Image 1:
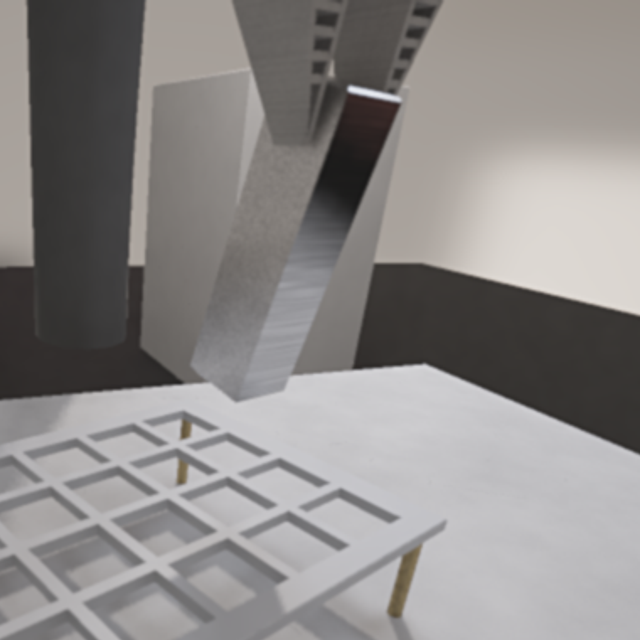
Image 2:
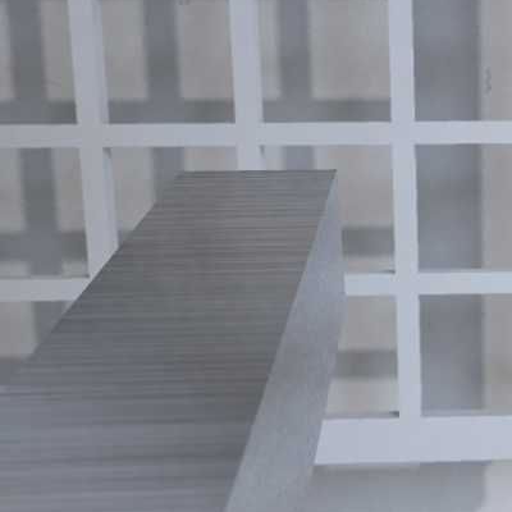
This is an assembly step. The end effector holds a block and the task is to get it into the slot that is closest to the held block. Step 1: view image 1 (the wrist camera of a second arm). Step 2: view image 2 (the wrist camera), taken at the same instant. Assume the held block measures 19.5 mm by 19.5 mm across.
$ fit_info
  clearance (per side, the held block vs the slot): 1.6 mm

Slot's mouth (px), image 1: (228, 499)
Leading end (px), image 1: (236, 380)
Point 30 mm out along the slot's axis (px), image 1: (239, 411)
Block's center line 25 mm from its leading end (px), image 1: (265, 298)
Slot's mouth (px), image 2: (328, 210)
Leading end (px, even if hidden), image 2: (267, 239)
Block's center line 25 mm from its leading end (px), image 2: (228, 326)
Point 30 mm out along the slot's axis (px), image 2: (298, 232)
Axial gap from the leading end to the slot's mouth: 40 mm
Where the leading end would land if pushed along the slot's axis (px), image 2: (314, 208)
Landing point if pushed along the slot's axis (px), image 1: (221, 501)

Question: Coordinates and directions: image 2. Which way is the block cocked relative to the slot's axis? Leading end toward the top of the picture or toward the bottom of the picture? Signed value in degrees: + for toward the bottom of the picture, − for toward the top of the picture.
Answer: -14

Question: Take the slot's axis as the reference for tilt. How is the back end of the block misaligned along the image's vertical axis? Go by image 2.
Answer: Tilted down

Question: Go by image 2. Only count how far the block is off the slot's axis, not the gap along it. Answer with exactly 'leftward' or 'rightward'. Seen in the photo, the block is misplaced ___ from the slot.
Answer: leftward

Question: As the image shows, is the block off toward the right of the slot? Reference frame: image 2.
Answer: No

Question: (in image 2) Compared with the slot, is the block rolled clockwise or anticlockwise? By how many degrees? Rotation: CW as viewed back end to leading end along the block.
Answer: 0°

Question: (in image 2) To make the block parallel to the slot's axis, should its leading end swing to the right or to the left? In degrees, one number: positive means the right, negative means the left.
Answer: 1

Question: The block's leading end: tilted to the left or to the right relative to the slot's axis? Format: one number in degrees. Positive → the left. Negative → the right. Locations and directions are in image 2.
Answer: 1

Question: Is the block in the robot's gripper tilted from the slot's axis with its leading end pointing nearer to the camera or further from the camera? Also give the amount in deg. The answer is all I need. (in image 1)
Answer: 9° further

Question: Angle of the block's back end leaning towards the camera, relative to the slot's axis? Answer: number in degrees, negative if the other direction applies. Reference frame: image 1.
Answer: 9
